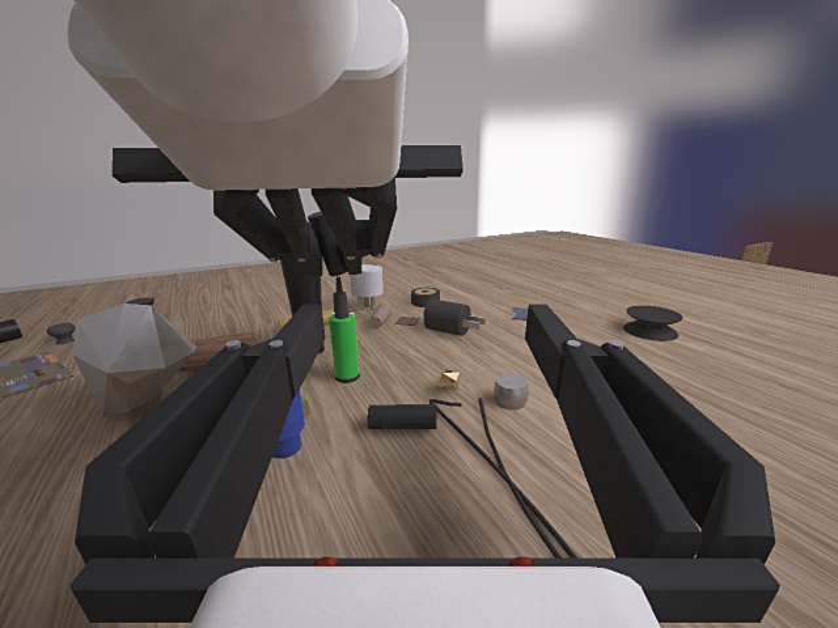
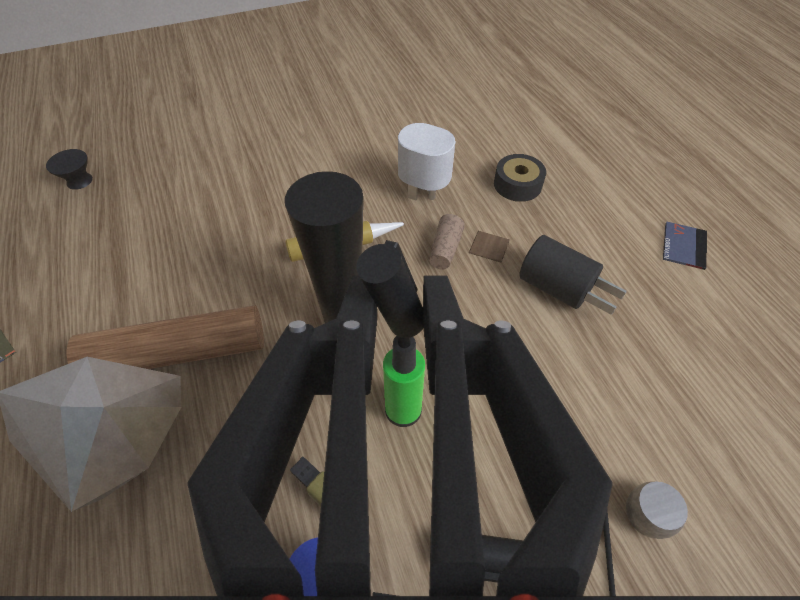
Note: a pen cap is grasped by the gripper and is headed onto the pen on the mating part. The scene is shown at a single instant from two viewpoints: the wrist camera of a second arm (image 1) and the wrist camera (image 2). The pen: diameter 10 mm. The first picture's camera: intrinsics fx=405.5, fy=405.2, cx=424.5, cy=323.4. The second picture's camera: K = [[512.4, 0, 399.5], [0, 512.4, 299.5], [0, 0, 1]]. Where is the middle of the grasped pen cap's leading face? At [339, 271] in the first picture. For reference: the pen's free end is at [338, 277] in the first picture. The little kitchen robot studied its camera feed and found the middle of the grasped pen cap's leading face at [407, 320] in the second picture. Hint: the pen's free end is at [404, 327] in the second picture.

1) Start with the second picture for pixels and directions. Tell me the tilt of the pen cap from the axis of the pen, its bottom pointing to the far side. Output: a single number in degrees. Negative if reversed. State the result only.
7
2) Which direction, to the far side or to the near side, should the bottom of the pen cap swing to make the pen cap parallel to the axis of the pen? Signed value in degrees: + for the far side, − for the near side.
-7
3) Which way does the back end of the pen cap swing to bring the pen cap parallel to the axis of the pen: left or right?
Right
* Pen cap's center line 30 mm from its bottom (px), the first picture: [323, 228]
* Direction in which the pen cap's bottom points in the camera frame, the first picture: [0.23, 0.85, 0.48]
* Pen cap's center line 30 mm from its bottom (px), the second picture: [386, 279]
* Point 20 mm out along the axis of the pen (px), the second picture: [404, 295]
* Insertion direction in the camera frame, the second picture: [0.00, 0.58, 0.81]
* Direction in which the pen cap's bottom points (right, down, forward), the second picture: [0.24, 0.47, 0.85]
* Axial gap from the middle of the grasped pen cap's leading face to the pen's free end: 3.3 mm
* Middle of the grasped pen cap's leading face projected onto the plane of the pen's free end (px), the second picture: [407, 325]
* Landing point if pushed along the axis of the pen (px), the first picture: [340, 276]
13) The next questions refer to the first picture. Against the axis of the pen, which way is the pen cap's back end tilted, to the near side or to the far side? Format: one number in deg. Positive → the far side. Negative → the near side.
-5
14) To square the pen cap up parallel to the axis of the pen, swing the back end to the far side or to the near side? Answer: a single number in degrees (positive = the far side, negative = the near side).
5
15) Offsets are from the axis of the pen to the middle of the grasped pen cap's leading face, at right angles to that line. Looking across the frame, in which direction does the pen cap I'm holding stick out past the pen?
To the right.
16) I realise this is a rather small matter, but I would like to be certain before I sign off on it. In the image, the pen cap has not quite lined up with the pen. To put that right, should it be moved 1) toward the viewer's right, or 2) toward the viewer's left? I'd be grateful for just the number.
2
